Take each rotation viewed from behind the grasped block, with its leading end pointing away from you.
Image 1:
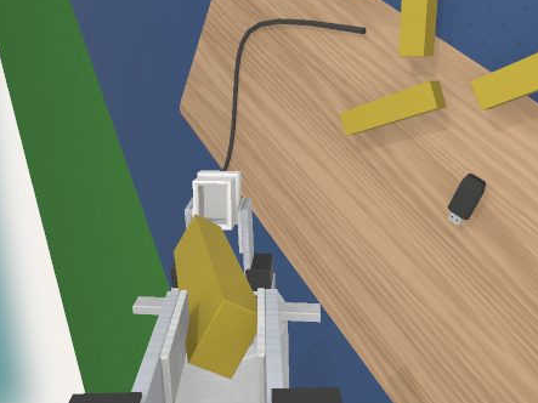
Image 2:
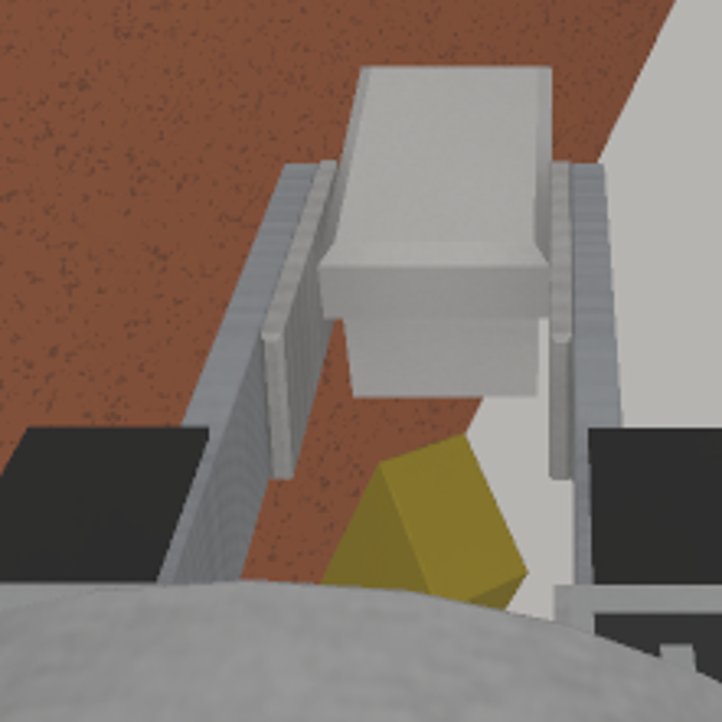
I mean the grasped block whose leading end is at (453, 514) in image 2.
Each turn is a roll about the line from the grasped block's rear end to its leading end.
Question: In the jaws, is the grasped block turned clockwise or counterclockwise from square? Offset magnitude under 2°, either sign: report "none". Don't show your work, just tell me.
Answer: Clockwise
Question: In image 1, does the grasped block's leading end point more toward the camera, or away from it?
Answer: Away
